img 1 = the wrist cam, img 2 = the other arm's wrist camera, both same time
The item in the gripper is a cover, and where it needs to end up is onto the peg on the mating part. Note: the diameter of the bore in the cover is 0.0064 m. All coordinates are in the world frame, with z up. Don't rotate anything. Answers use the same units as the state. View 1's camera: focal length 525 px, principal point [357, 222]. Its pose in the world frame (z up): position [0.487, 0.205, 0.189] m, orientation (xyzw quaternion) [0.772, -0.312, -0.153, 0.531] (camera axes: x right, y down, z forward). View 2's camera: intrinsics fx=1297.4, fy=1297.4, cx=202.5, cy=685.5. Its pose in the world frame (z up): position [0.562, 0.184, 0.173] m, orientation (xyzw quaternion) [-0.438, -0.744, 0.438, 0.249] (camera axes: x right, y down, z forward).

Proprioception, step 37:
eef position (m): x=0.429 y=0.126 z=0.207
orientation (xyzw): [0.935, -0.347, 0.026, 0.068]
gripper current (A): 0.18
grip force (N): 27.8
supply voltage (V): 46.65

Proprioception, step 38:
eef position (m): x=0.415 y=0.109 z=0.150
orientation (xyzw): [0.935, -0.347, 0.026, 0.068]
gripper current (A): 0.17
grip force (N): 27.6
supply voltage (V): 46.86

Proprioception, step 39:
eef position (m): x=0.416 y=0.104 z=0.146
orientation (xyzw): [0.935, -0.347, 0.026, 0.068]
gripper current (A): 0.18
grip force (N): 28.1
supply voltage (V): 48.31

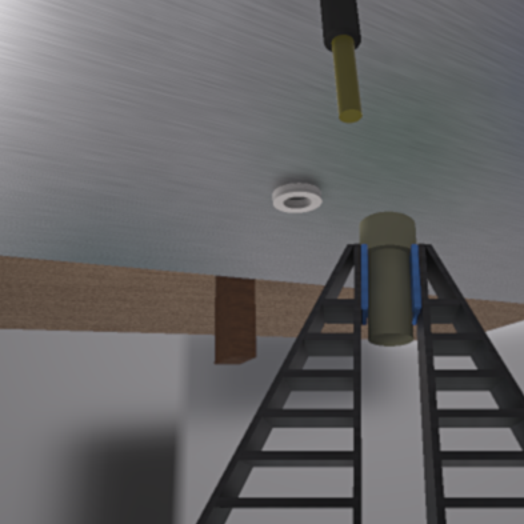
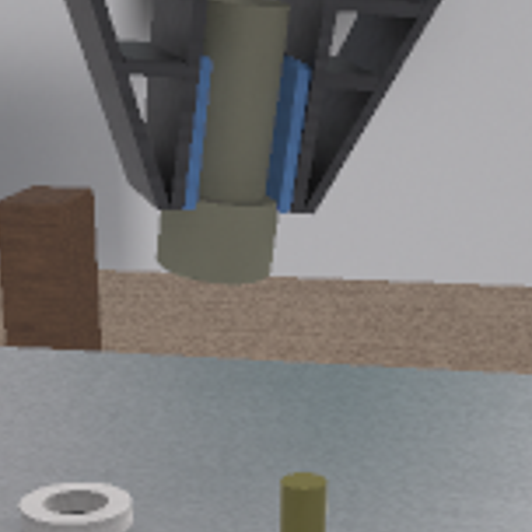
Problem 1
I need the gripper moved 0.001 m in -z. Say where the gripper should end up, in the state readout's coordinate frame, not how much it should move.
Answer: x=0.416 y=0.104 z=0.145
